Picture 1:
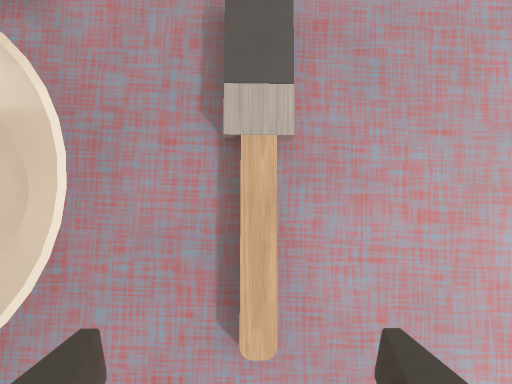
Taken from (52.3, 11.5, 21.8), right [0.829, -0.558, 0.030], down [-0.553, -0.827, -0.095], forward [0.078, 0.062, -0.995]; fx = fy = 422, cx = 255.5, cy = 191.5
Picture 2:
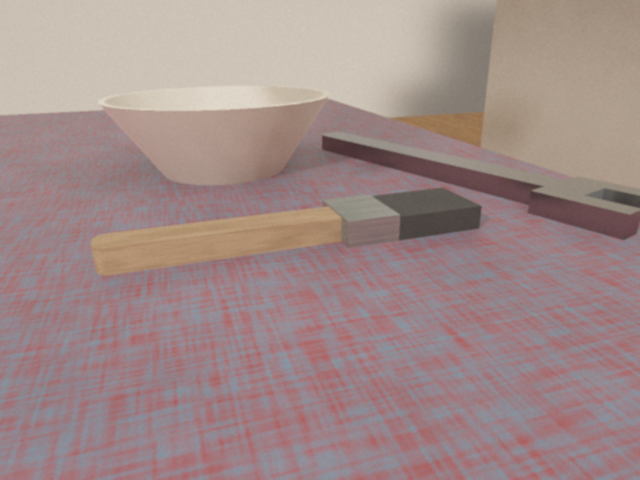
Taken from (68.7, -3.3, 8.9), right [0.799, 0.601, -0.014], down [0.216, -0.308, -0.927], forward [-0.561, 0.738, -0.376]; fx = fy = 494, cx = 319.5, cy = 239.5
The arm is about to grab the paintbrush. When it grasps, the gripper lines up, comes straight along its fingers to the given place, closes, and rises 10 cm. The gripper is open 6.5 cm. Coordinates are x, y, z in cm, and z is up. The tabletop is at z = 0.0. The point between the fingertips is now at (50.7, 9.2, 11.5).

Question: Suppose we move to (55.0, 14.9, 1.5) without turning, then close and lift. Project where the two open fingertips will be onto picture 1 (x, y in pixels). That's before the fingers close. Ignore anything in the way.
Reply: (184, 142) and (317, 143)

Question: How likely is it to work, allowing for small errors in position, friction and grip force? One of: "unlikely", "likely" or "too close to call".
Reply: too close to call

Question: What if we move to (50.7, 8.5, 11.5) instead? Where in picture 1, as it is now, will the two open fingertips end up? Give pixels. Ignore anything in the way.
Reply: (119, 377) and (395, 376)

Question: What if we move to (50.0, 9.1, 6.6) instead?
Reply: (133, 326) and (319, 326)

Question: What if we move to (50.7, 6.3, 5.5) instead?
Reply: (199, 374) and (372, 373)

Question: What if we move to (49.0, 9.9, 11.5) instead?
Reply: (25, 368) and (304, 367)
